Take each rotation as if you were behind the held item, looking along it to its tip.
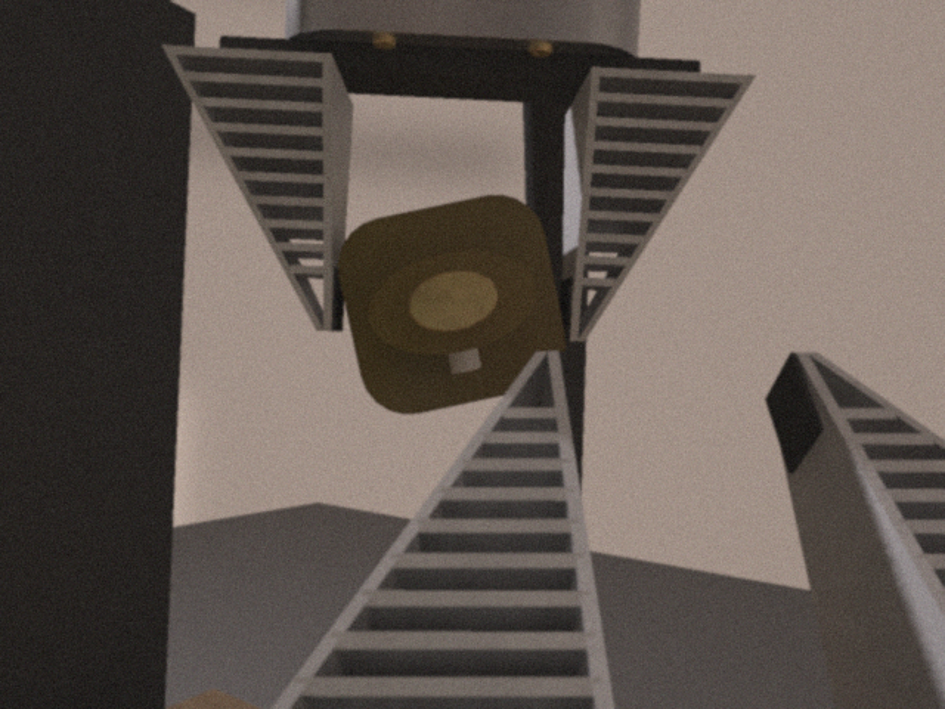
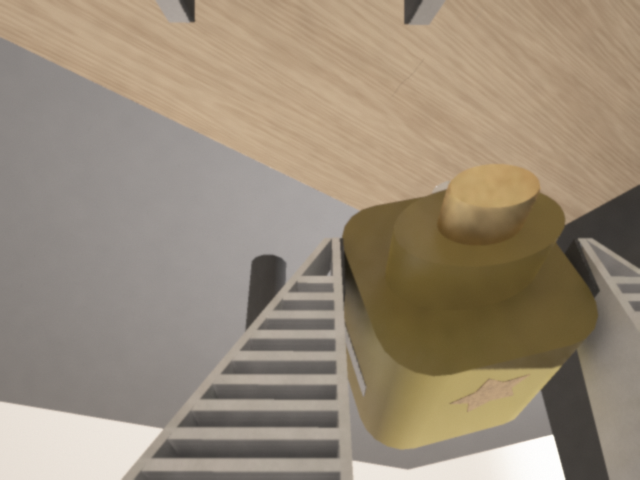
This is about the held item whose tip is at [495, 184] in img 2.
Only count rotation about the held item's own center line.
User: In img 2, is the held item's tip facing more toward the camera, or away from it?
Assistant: toward

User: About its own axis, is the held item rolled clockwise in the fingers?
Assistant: yes
